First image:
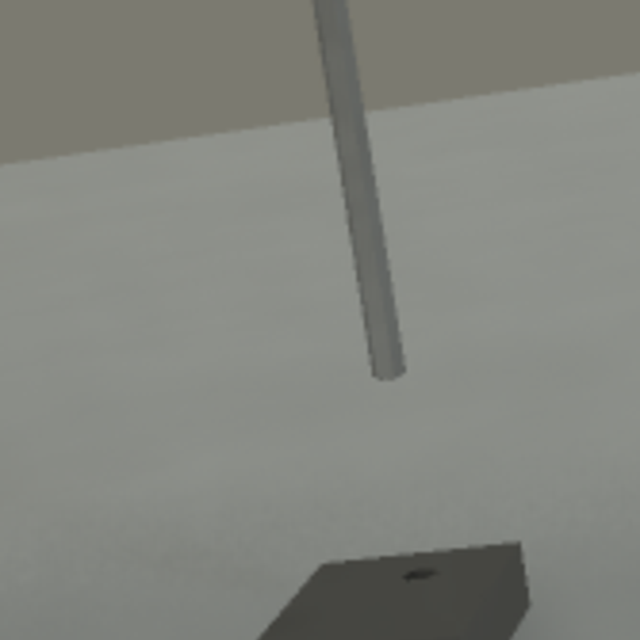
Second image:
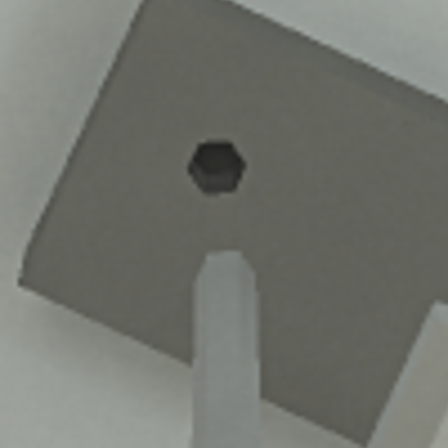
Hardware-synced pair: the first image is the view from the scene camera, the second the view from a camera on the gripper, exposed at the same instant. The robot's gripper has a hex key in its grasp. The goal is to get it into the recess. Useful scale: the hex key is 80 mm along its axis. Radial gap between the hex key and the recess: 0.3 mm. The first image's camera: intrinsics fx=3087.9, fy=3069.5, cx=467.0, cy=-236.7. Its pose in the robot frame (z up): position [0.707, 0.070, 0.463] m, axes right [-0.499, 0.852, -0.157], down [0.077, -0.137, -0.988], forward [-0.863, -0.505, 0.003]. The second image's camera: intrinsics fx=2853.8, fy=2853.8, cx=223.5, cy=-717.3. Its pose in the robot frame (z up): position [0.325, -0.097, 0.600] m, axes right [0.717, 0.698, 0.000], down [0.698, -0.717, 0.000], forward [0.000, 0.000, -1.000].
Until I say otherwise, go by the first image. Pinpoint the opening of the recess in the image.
(420, 574)
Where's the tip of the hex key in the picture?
(389, 376)
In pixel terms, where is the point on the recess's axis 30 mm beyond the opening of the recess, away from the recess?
(383, 344)
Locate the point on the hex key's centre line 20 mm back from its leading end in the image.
(365, 223)
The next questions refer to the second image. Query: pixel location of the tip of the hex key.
(225, 276)
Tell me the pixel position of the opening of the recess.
(216, 167)
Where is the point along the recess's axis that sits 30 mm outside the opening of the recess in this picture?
(215, 294)
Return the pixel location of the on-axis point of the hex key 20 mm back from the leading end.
(226, 379)
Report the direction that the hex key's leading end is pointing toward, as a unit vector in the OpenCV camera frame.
[0.00, 0.00, 1.00]
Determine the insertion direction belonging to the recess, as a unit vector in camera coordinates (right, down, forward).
[0.00, 0.00, 1.00]
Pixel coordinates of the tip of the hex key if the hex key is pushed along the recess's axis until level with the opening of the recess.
(225, 168)
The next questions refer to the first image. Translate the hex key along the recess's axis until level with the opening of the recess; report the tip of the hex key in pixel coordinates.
(421, 575)
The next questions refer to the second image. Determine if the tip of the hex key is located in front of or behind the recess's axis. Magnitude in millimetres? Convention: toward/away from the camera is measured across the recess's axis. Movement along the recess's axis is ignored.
0 mm
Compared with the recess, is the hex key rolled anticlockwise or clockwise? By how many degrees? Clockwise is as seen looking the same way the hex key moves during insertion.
0°
